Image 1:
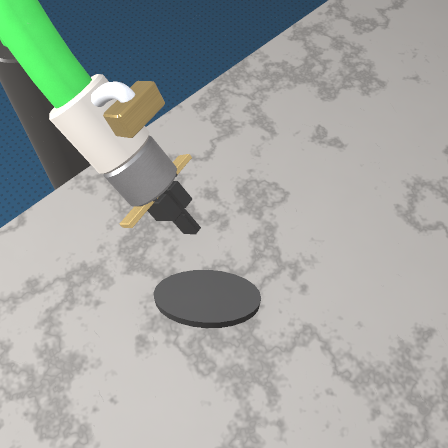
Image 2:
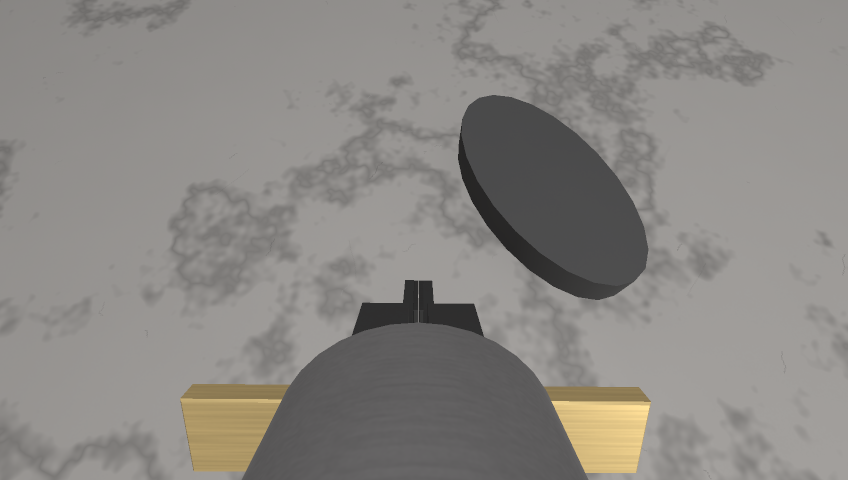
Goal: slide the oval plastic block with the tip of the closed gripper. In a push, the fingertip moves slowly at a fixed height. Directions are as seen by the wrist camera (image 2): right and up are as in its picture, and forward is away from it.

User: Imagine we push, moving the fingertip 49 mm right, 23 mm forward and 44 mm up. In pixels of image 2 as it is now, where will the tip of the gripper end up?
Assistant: (531, 197)

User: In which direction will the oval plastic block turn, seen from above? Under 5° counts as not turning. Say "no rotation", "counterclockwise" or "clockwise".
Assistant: no rotation

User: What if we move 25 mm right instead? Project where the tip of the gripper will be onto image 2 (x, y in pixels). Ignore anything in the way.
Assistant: (485, 308)

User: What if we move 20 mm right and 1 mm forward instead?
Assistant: (470, 308)

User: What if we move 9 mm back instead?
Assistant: (417, 313)
